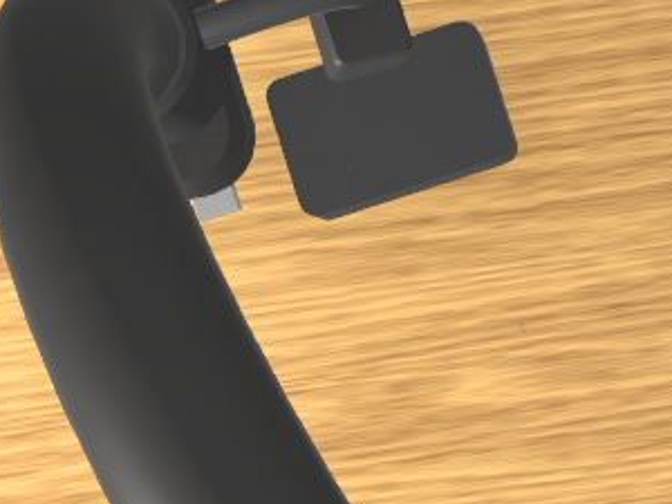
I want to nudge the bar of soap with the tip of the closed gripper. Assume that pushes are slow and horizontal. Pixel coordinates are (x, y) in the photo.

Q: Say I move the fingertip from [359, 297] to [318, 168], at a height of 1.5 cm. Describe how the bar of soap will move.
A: It slides, and turns clockwise by about 25° (seen from above).
